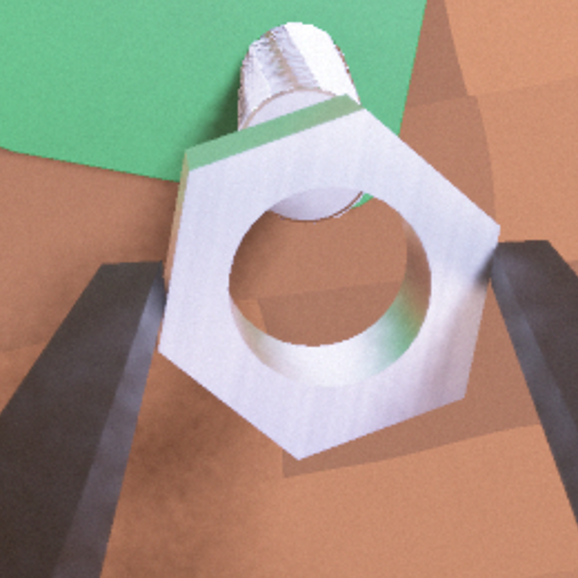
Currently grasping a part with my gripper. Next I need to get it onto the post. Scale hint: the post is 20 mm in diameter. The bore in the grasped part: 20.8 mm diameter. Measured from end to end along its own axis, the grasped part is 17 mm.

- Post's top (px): (306, 156)
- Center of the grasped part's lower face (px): (314, 256)
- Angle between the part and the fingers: 7°
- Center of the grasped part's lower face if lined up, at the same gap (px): (317, 239)
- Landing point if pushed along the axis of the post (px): (304, 170)
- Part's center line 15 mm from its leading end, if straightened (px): (319, 292)
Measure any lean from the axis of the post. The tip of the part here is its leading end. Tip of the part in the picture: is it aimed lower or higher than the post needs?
lower
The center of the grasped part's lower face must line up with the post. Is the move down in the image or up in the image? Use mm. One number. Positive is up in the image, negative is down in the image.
1.9
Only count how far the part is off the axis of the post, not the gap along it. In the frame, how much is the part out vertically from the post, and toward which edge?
1.9 mm, toward the bottom edge
